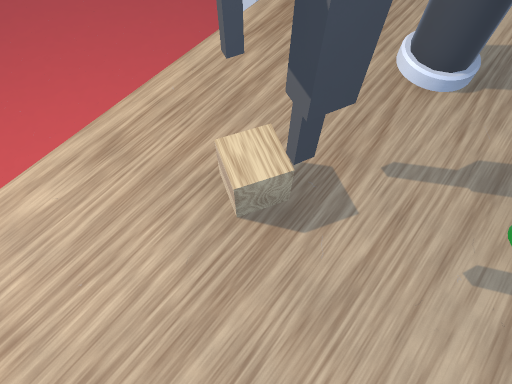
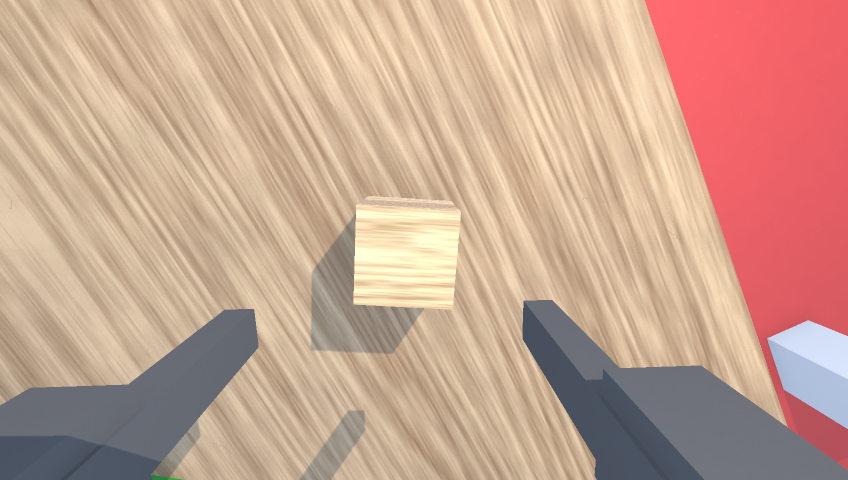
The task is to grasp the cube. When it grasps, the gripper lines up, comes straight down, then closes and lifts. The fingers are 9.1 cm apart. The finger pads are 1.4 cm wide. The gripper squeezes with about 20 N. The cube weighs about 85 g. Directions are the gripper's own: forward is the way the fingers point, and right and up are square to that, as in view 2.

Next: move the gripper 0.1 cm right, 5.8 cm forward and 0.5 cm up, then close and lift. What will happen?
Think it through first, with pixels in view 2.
Open fingertips: (305, 267) and (491, 261)
Their height above the table: 6.0 cm
Way in: clear.
Between the pads: nothing. They close 0.8 cm short of it.
Answer: The fingers miss it, and close on air.

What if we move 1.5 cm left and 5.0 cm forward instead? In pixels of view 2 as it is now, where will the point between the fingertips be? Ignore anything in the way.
(365, 279)

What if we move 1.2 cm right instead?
(426, 322)

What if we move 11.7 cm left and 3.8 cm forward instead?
(127, 295)

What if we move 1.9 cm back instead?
(386, 352)

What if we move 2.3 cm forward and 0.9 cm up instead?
(393, 277)

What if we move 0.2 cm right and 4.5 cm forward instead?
(400, 282)

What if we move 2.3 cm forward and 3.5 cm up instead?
(389, 213)

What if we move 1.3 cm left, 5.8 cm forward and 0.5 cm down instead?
(371, 283)
